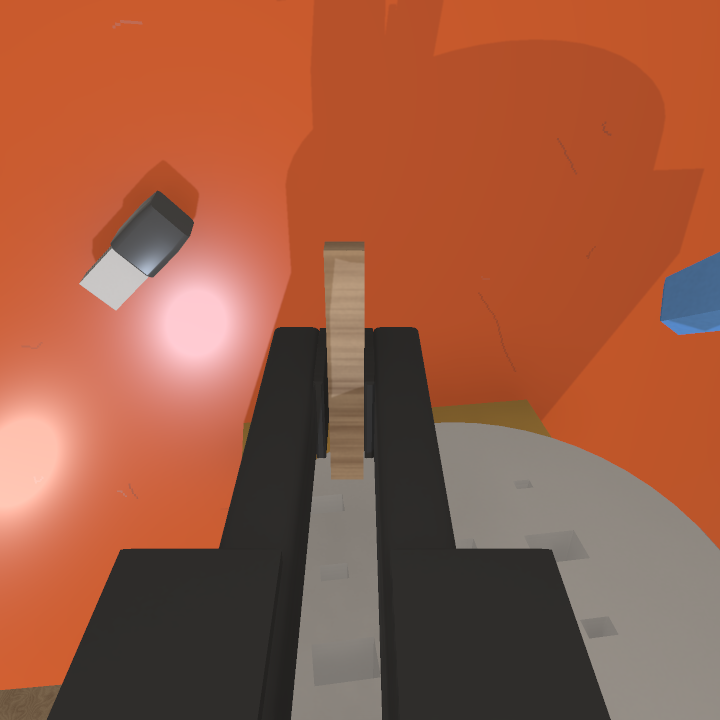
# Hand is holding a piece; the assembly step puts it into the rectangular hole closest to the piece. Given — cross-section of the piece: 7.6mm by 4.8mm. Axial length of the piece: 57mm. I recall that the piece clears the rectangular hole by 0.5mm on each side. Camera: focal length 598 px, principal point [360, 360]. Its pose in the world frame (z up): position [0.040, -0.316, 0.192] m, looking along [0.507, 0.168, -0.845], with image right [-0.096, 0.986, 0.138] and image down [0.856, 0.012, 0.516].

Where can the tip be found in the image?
[347, 472]
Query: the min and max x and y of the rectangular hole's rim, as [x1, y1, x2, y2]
[307, 493, 344, 514]
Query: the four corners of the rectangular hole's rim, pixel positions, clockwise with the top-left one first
[307, 497], [342, 493], [344, 510], [308, 514]
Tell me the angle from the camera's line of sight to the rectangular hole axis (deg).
45 degrees
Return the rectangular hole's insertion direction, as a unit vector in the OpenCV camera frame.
[0.00, 0.85, 0.52]
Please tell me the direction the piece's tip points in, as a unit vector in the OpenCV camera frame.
[0.00, 0.85, 0.52]
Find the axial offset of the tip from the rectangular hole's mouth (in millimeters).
9.3 mm
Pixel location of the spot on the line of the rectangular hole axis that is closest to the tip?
[324, 475]
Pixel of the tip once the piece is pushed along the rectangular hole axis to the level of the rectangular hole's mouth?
[347, 501]
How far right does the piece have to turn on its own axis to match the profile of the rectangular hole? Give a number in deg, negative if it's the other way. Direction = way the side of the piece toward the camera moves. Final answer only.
8
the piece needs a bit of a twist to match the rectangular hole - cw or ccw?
ccw
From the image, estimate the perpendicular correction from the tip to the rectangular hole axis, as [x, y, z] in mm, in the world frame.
[0.5, -5.5, 0.2]
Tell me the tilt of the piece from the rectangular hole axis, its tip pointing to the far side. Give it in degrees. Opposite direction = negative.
0
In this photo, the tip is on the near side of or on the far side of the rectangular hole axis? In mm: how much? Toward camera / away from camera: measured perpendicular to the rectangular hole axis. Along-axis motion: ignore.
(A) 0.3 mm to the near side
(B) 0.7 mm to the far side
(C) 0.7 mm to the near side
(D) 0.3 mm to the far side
B
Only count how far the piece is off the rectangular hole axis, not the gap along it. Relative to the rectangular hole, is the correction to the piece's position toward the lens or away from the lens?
Toward the lens
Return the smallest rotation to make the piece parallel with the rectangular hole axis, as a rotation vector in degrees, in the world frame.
[0, 0, 0]
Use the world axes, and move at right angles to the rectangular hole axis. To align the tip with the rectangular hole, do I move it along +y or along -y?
-y
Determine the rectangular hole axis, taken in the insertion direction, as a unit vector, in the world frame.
[1.00, 0.10, 0.00]
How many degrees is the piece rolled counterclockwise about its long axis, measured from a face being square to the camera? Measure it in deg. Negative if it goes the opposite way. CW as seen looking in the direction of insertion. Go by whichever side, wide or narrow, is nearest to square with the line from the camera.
-2
